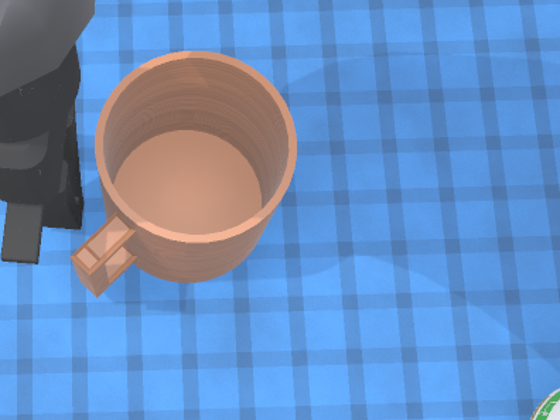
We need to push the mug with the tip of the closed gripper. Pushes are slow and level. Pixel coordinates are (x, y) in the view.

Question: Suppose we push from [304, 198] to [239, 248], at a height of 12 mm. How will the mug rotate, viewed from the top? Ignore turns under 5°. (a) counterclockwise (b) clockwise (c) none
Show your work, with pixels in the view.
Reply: In the view, it goes mostly left.
The center of mass is at [181, 189]. Projected to the push's height, it's at [179, 205].
The push's line passes below the center of mass.
Pushing left, below the center of mass, turns it clockwise.
Answer: b
